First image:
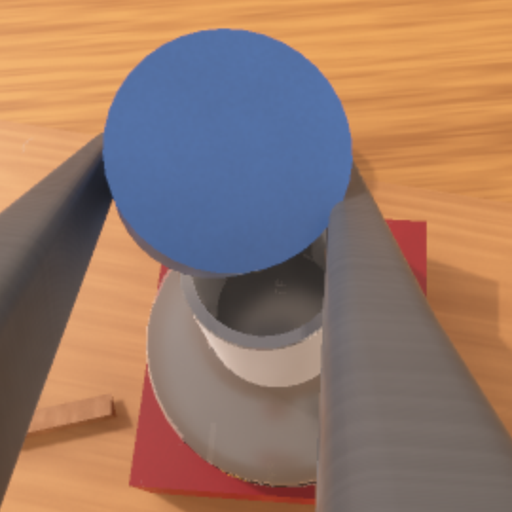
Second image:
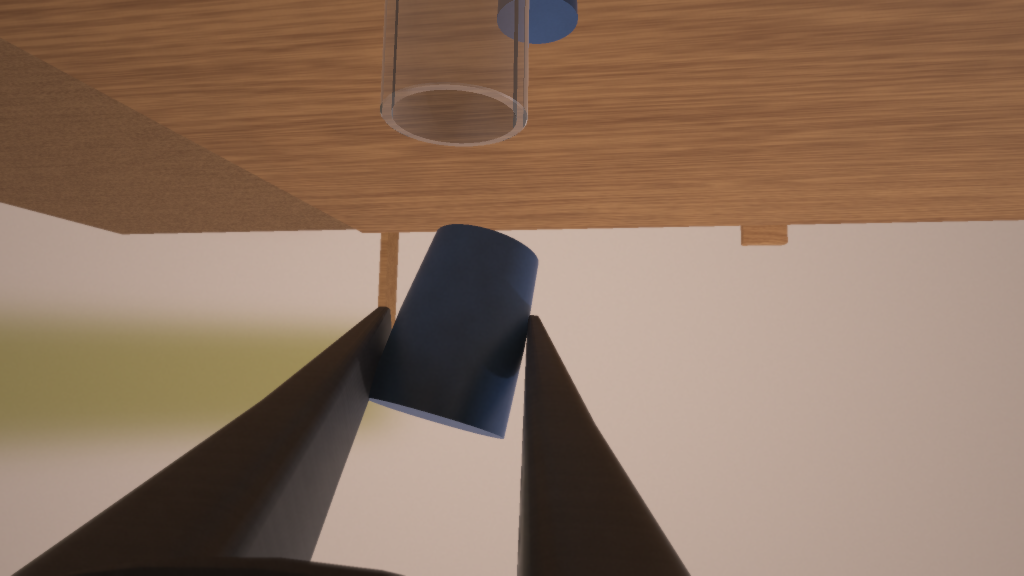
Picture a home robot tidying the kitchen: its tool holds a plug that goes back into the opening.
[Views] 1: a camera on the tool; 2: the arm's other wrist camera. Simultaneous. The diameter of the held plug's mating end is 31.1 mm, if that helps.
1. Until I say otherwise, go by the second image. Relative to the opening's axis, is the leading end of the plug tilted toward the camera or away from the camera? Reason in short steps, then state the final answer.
If it were straight, the plug would be seen about 79° from end-on
It's seen about 69° from end-on
Its tail end leans 79 - 69 = 10° toward the camera, so its leading end points away from the camera
Final answer: Away
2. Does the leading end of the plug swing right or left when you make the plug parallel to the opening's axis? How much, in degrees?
Left, 15°
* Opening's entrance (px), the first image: (265, 260)
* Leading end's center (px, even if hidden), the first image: (201, 198)
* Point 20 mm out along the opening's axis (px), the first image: (258, 229)
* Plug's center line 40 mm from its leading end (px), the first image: (228, 151)
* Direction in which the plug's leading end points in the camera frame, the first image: [-0.20, 0.25, 0.95]
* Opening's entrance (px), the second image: (454, 119)
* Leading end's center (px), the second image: (487, 249)
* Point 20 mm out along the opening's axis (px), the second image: (452, 195)
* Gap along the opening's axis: 33.9 mm
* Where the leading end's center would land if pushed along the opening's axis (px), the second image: (489, 120)
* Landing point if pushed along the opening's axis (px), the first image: (224, 256)
